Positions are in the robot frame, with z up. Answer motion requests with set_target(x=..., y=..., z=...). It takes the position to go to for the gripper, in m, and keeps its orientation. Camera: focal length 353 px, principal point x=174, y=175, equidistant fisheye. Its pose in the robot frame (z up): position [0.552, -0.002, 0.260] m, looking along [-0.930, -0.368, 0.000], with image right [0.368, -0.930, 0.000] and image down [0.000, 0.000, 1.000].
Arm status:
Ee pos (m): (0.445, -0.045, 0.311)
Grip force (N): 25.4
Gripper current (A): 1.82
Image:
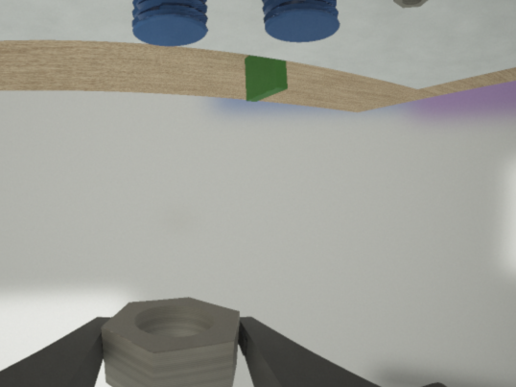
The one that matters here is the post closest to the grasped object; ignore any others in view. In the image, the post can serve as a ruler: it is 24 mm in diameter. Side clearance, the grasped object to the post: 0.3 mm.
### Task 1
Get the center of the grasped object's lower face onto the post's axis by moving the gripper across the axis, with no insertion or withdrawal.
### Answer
set_target(x=0.443, y=-0.044, z=0.311)

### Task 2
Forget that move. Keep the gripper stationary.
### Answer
set_target(x=0.445, y=-0.045, z=0.311)
